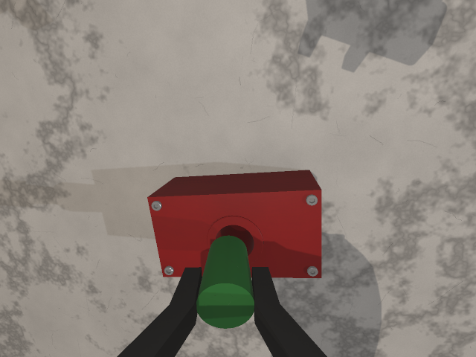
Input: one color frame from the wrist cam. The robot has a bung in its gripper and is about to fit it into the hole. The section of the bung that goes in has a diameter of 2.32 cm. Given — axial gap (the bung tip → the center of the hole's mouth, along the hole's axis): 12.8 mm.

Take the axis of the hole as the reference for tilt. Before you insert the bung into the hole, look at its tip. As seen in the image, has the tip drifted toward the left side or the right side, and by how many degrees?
The left side, 8 degrees

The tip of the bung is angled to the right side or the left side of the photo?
It is angled to the left side.

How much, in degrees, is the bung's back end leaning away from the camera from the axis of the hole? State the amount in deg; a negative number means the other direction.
1

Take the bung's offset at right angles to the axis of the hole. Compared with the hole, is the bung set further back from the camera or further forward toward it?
Further forward

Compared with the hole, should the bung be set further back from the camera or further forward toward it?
Further back
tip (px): (228, 251)
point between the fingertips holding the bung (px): (226, 276)
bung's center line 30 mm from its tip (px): (226, 292)
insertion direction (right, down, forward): [0.13, -0.28, 0.95]
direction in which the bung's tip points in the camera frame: [-0.01, -0.33, 0.94]
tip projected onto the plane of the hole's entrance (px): (231, 240)
